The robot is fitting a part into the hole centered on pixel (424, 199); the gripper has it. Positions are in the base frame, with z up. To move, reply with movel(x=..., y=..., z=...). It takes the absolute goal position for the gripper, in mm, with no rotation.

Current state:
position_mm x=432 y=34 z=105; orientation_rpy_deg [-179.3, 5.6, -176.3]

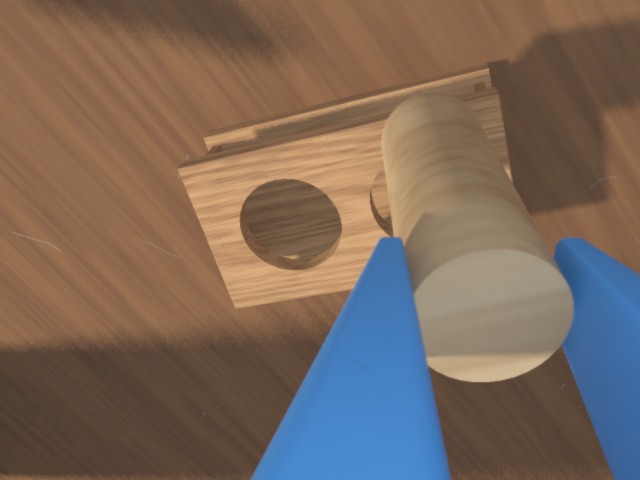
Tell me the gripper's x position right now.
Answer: 432
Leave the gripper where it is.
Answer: movel(x=432, y=34, z=105)
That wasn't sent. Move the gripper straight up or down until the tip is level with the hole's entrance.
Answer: movel(x=432, y=34, z=99)
